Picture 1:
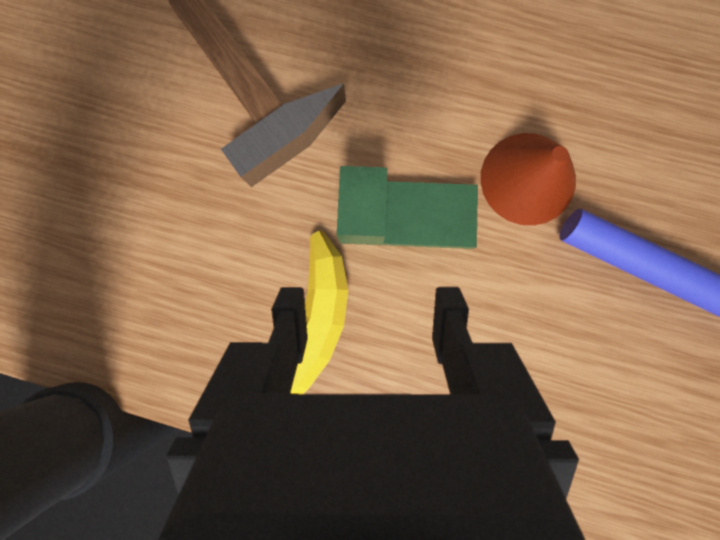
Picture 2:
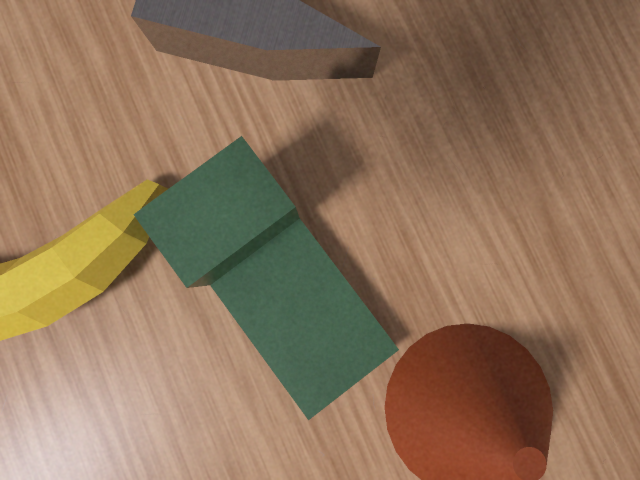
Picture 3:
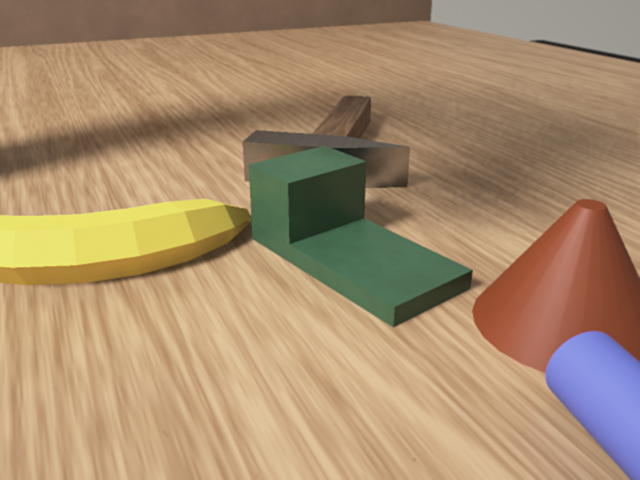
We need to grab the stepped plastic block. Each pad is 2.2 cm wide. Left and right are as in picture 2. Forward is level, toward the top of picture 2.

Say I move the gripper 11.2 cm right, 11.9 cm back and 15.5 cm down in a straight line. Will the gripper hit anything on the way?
No
